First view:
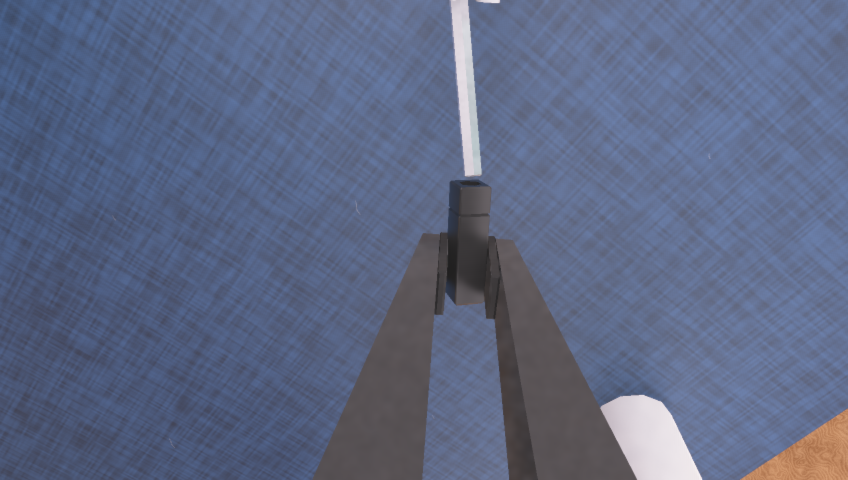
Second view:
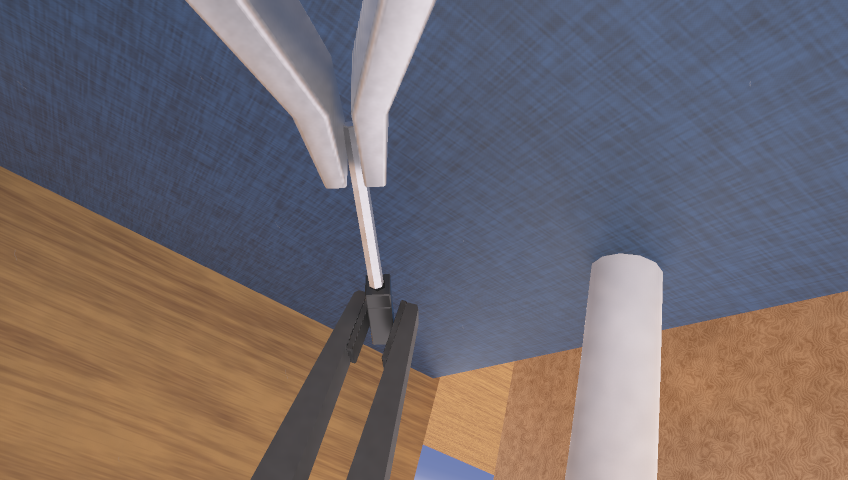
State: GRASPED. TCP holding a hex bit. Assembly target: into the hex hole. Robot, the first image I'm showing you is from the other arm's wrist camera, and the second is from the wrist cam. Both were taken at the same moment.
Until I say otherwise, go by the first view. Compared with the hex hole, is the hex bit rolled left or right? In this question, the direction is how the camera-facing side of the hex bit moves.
Left
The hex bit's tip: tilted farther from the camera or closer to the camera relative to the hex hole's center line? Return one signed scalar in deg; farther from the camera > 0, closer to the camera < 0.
-12
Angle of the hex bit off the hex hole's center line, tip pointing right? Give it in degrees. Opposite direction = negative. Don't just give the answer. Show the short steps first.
Tip at (472, 176)
30 mm back along its center line: (461, 41)
If it were straight, that would be at (480, 36)
The difference has a component of 18.6 px left
At about 4.62 px/mm, that's 18.6 / 4.62 = 4.0 mm
Its back end leans asin(4.0 / 30) = 8° that way, so its tip points right
So: 8
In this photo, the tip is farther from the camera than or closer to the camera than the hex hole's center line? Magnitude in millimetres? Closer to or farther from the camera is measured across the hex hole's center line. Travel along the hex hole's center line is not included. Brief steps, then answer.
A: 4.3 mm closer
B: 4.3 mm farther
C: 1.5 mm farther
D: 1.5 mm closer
The first view: tip at (472, 176), hex hole at (470, 183)
The second view: tip at (376, 284), hex hole at (377, 284)
Let g be the gap along the axis, d the offset away from the first view's camera, and s the offset to the right in the first view
s ≈ 0.5 mm
In the first view it looks 1.6 mm out along the axis: 0.98 g + 0.21 d = 1.6
In the second view it looks -0.1 mm out along the axis: 0.6 g + 0.71 d - 0.36 s = -0.1
Solving: g = 2.0 mm, d = -1.5 mm
So: D
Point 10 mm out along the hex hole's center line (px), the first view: (472, 139)
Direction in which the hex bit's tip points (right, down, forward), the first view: [0.09, 0.99, 0.09]
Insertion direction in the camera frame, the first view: [-0.03, 0.95, 0.30]
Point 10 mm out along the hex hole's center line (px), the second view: (375, 263)
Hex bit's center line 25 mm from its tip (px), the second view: (365, 213)
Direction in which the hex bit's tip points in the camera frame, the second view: [0.08, 0.82, 0.56]
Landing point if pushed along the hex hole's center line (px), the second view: (377, 288)
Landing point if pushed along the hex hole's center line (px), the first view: (472, 184)
